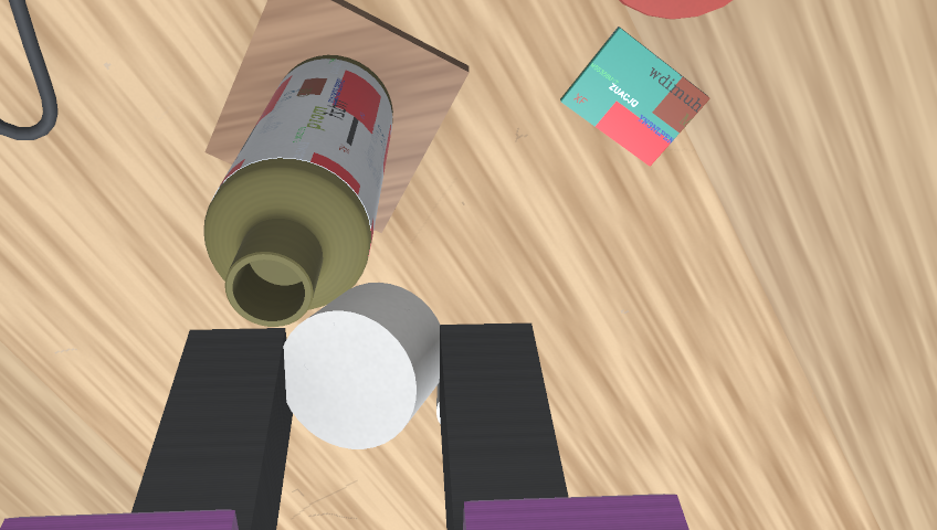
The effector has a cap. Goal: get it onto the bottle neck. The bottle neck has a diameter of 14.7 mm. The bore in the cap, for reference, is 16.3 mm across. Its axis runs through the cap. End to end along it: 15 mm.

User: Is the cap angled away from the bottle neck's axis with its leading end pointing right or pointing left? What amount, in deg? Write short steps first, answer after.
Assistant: Leading end at (383, 345)
10 mm back along its center line: (359, 368)
If it were straight, that would be at (379, 384)
The difference has a component of 22.8 px left
At about 6.85 px/mm, that's 22.8 / 6.85 = 3.3 mm
Its rear end leans asin(3.3 / 10) = 19° that way, so its leading end points right
Answer: Right, 19°
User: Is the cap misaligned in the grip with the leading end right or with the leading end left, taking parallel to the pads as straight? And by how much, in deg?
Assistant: Right, 20°
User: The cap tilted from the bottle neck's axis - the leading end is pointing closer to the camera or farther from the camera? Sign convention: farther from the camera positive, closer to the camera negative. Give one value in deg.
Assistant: 9
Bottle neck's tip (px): (268, 291)
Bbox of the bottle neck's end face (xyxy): [224, 252, 312, 327]
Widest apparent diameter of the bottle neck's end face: 89 px
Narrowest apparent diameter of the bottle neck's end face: 73 px
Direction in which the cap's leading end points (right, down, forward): [0.26, -0.25, 0.93]
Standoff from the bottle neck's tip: 12.7 mm
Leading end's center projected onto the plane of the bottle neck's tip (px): (389, 303)
